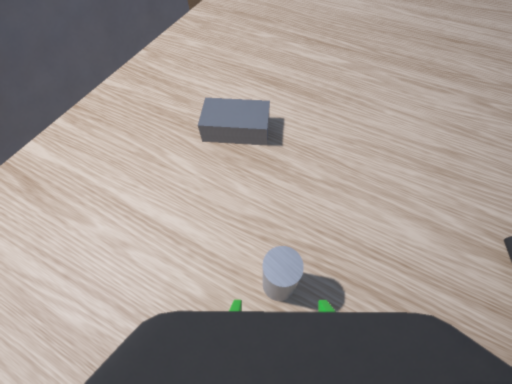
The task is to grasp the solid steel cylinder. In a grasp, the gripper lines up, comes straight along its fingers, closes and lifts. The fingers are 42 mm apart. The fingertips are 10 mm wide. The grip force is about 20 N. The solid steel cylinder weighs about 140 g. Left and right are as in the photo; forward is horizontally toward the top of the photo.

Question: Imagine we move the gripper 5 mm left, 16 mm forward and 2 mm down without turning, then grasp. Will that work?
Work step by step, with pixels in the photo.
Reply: Open fingertips: [233, 279] and [305, 279]
Their height above the table: 29 mm
Way in: clear.
The fingers overlap it by 19 mm from their tips.
Width at the pads: 21 mm
Once gripped, the pads press on it head-on.
Weight: about 140 g
Center of mass: [280, 275]
The pads can hold that.
Answer: Yes

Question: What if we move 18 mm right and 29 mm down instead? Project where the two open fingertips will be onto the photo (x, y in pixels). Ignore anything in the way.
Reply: [272, 314] and [337, 315]

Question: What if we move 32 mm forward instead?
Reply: [243, 251] and [312, 251]

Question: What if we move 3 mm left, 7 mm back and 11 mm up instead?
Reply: [233, 320] and [317, 321]

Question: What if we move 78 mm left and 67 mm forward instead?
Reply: [130, 202] and [191, 202]
